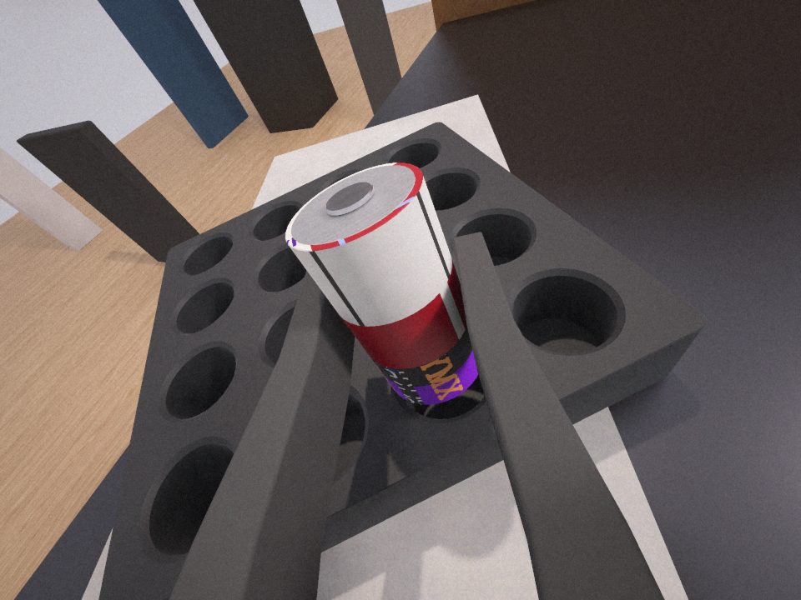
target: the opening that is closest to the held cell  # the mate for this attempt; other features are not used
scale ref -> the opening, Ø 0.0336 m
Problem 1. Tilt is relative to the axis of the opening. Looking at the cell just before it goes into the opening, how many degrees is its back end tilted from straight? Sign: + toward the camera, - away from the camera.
-9°
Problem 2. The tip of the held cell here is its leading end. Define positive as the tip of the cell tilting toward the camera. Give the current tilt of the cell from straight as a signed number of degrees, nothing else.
9
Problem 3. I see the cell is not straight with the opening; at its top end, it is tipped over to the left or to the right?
It is tipped to the left.
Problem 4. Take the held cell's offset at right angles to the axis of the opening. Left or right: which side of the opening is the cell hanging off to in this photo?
left
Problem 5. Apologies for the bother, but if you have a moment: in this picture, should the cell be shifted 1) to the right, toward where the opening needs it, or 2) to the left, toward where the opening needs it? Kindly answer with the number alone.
1
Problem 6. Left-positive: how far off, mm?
1 mm
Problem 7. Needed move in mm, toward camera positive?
1 mm
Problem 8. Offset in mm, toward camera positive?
-1 mm
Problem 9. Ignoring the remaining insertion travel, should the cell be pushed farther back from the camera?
No.
